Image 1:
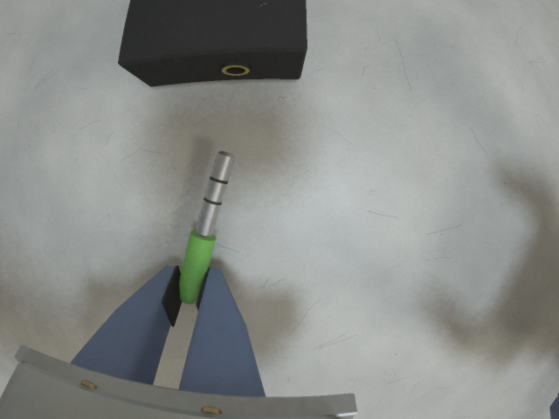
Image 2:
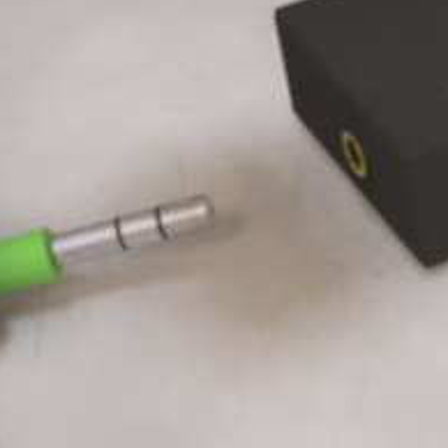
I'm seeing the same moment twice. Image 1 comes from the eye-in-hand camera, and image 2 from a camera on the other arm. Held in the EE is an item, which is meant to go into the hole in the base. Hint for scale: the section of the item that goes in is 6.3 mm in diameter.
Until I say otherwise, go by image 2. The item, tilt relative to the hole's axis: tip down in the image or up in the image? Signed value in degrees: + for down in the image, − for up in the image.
7
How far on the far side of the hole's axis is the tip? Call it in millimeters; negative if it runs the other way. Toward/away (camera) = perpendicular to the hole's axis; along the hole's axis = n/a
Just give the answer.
2.6
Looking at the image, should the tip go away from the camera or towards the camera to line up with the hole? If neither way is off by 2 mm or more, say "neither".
Towards
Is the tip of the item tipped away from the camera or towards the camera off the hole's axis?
Towards
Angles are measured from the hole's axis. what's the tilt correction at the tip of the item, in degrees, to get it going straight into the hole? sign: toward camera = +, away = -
-18°
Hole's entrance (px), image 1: (235, 70)
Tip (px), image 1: (227, 152)
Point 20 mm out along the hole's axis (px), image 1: (233, 127)
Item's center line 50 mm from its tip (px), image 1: (191, 281)
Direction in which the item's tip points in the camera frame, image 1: [0.32, -0.93, -0.20]
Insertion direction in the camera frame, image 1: [0.01, -0.99, -0.11]
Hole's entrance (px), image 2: (354, 154)
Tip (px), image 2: (213, 208)
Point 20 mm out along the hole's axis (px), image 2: (257, 192)
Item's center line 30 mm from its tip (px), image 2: (52, 251)
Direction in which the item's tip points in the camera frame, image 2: [0.96, -0.26, 0.08]
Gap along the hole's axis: 28.3 mm
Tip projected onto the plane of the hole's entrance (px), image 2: (350, 154)
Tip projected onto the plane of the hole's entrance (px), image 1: (229, 72)
